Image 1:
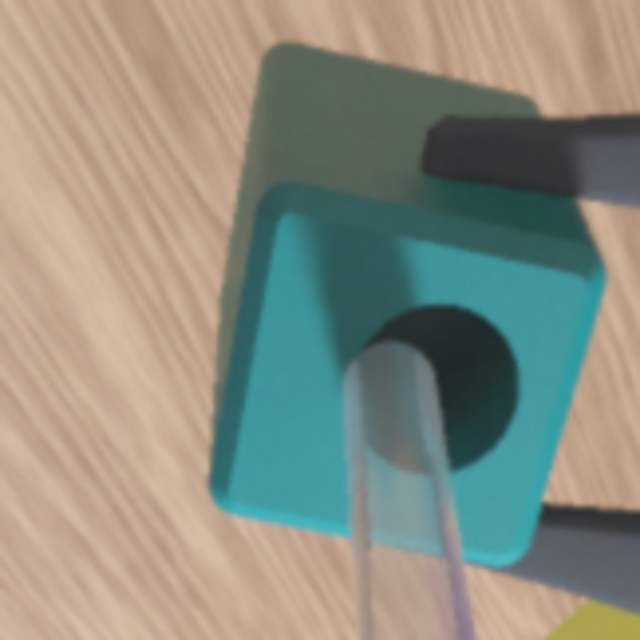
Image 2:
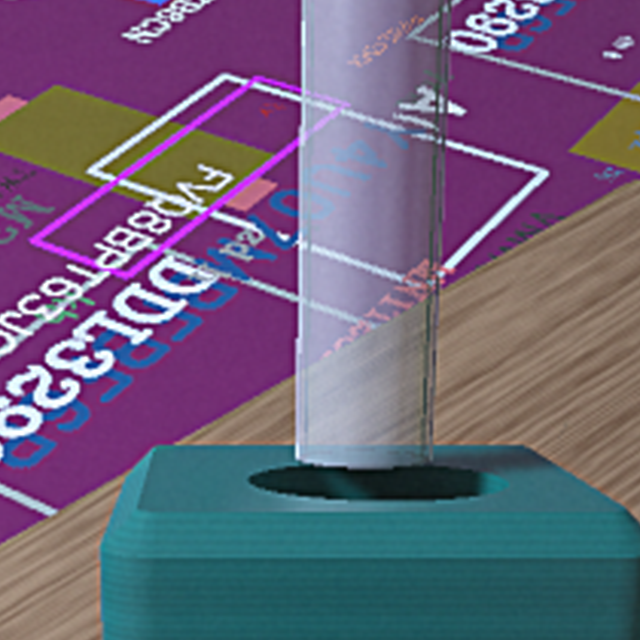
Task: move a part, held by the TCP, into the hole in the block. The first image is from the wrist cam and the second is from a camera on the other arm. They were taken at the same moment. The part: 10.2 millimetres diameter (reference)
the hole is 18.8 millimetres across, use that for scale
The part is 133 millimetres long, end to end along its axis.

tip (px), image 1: (389, 389)
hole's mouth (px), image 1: (435, 391)
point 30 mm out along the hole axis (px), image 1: (454, 501)
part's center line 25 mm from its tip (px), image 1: (398, 479)
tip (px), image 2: (363, 458)
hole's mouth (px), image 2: (377, 480)
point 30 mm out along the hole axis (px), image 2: (393, 22)
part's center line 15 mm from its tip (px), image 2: (369, 248)
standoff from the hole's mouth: 0.9 mm
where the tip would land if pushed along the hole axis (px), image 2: (363, 470)
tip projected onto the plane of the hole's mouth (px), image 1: (388, 386)
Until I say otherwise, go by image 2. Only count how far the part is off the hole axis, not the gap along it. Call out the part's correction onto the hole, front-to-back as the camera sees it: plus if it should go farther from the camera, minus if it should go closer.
-5.1 mm
